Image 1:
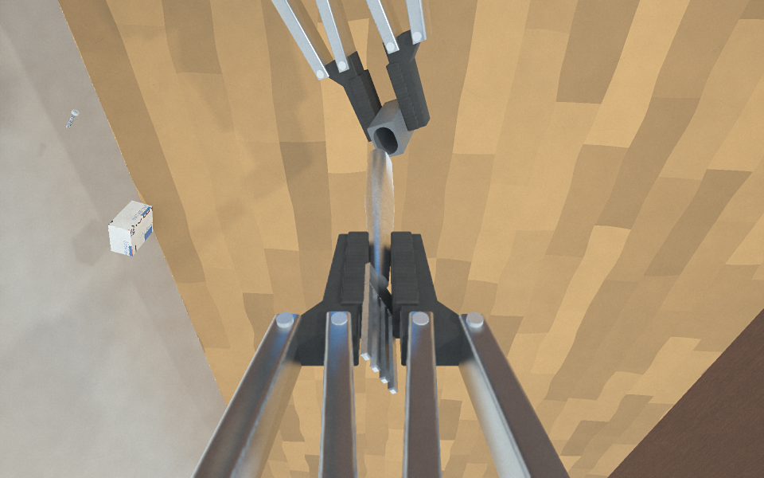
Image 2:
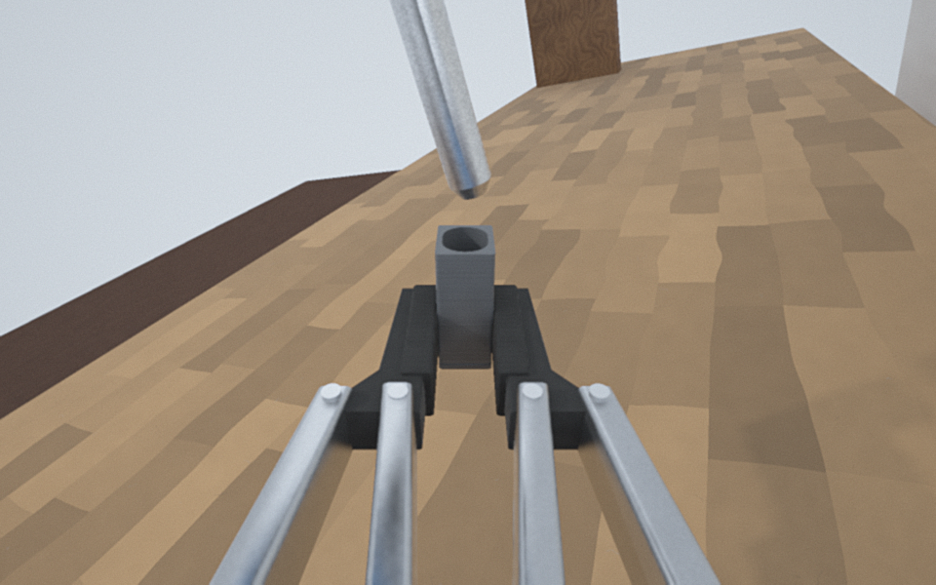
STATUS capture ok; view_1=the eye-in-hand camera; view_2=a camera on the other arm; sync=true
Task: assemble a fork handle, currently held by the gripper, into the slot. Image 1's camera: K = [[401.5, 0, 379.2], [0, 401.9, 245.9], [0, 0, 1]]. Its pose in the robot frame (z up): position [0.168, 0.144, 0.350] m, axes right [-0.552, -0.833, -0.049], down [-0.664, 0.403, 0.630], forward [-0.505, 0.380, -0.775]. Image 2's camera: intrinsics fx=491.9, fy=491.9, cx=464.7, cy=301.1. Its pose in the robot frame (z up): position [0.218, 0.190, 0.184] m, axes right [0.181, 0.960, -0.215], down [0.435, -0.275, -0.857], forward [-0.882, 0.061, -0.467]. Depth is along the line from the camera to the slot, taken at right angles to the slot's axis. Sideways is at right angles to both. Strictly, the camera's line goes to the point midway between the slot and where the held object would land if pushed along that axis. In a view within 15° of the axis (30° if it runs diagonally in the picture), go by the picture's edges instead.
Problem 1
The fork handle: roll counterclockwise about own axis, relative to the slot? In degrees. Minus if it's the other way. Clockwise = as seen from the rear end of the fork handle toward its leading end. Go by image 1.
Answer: 5

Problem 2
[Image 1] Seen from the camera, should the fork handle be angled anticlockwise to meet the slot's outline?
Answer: No

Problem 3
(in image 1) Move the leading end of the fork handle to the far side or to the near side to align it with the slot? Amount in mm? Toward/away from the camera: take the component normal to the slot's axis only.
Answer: Near side, 4.7 mm

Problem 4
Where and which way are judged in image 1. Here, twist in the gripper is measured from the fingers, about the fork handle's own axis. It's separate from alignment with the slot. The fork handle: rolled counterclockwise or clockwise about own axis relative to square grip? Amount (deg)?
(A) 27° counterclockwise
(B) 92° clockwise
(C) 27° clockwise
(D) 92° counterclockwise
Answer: A

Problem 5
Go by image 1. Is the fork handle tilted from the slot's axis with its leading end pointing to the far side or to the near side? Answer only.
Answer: Far side

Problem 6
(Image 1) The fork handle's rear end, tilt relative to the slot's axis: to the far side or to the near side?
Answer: Near side

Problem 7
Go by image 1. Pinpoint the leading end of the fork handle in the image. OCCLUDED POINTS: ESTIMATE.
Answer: (379, 158)

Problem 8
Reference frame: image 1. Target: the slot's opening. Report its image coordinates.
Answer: (385, 141)

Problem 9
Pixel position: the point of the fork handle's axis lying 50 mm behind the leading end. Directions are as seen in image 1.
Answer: (379, 203)

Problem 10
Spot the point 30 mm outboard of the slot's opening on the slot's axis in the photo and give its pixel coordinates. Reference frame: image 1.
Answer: (371, 167)

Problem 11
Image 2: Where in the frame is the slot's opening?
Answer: (465, 238)

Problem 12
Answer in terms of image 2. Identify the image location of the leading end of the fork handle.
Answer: (473, 192)

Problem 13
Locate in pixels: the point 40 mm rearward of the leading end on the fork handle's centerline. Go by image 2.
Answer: (426, 33)

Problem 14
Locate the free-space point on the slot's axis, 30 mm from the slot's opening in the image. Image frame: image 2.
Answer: (465, 126)

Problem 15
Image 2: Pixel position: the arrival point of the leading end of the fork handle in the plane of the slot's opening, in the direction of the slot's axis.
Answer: (473, 232)

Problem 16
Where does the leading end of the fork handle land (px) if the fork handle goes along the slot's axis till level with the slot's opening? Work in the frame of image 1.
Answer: (385, 149)
